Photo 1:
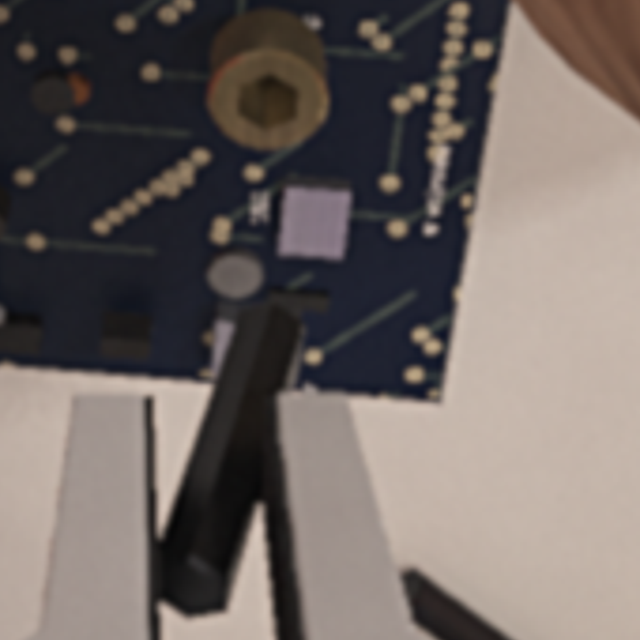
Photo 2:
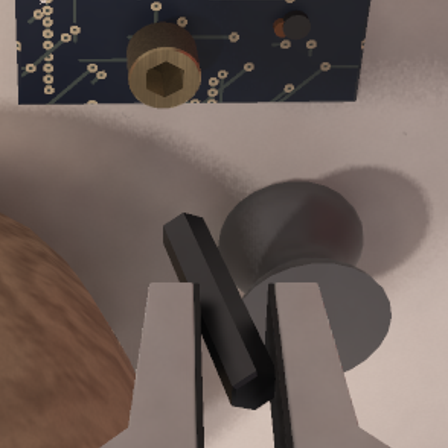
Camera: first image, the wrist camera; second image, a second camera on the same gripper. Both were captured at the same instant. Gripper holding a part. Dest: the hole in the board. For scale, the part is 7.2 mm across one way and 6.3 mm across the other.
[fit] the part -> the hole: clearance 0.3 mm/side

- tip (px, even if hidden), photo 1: (271, 329)
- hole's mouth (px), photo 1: (267, 102)
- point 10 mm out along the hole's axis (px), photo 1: (268, 152)
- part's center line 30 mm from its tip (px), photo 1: (194, 571)
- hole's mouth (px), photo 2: (165, 79)
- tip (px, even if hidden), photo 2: (182, 228)
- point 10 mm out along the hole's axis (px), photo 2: (168, 109)
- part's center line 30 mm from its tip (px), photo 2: (250, 380)
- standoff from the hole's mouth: 40.3 mm
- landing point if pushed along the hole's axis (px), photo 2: (164, 85)
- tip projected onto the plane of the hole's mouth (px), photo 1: (269, 93)

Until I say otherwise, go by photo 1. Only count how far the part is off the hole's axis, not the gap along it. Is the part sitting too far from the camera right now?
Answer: No

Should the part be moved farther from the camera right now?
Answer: Yes

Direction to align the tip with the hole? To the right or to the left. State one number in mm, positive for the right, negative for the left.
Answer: -0.2

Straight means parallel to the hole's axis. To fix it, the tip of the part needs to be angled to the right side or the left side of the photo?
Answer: It needs to be angled to the left side.

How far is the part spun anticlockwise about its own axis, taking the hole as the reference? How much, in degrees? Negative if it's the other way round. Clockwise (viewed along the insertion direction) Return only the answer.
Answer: 2
